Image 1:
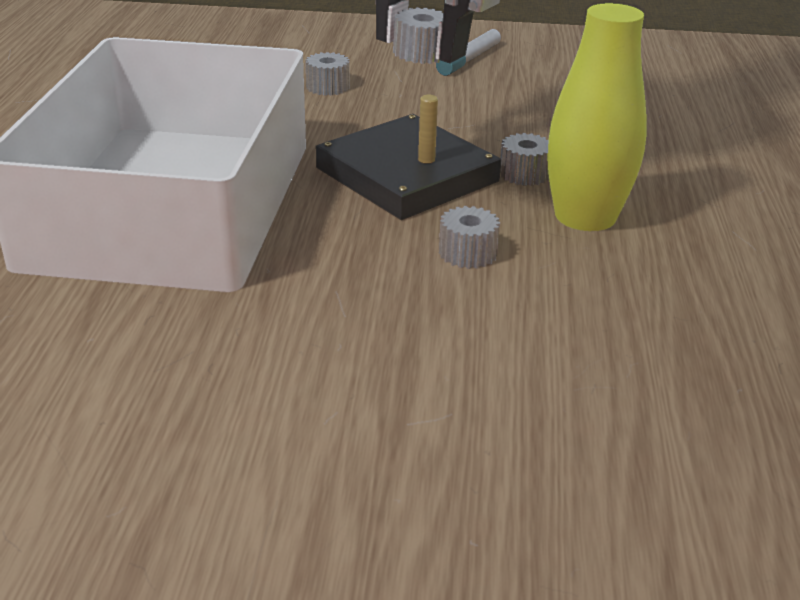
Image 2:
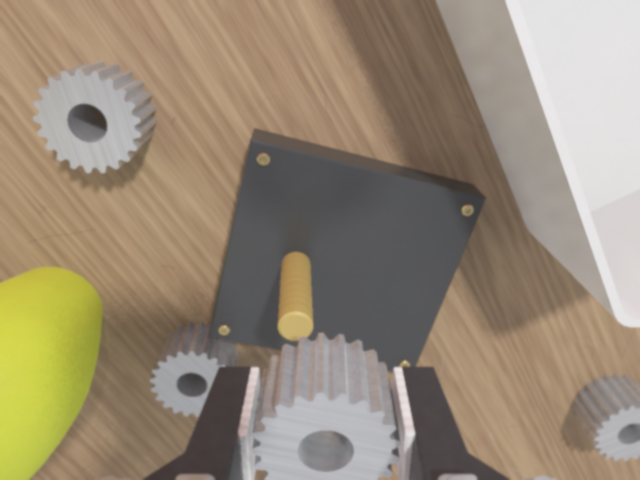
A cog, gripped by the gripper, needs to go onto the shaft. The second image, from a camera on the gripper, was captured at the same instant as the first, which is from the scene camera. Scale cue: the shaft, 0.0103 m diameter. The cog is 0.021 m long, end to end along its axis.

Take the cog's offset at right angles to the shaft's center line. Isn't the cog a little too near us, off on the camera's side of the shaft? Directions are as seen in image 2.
No

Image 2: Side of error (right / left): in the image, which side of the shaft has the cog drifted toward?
Right

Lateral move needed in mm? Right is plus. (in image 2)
-7.7 mm

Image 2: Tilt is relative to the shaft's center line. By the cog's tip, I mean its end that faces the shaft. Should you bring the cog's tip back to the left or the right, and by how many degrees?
The left, 2.8°

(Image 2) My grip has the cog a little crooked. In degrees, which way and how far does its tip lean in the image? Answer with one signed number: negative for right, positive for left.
-2.8°

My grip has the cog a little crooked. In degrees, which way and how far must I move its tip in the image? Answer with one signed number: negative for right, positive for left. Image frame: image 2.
2.8°
